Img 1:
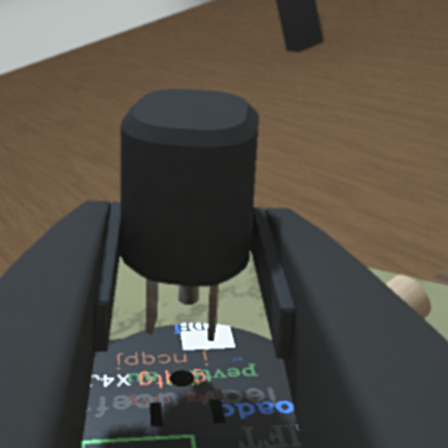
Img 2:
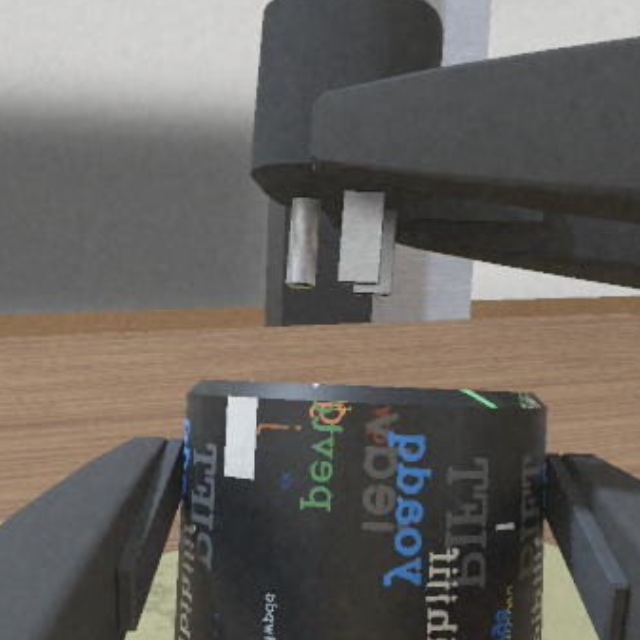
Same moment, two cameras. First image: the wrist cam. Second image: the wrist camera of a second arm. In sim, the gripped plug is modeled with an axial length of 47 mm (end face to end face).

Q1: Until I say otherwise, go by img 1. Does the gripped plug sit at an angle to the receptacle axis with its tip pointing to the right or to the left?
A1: left

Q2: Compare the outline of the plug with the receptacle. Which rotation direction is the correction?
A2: Counterclockwise

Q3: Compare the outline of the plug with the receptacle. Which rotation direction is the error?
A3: Clockwise

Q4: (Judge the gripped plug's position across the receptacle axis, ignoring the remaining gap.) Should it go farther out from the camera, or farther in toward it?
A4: Farther in toward the camera, 6.0 mm.

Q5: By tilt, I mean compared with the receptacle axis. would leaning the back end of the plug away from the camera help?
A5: yes

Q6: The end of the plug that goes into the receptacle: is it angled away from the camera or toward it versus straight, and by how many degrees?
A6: Away from the camera, 2°
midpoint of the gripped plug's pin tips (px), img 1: (184, 315)
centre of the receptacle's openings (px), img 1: (184, 396)
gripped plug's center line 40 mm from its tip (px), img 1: (190, 141)
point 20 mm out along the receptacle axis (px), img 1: (184, 312)
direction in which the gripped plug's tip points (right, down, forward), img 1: [-0.02, 0.95, 0.30]
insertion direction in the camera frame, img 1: [0.01, 0.96, 0.27]
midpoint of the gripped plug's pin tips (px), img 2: (334, 288)
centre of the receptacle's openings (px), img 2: (367, 385)
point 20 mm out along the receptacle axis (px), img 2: (372, 263)
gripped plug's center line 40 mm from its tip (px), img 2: (352, 52)
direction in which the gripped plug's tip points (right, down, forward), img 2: [-0.07, 0.99, -0.09]
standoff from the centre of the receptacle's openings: 15.6 mm
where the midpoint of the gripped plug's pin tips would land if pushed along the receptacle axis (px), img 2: (331, 384)
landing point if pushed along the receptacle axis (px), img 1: (184, 378)

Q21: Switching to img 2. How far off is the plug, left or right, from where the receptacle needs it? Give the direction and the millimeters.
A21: 5.9 mm left

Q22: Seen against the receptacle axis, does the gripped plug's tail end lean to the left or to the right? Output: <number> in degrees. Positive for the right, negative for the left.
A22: 2
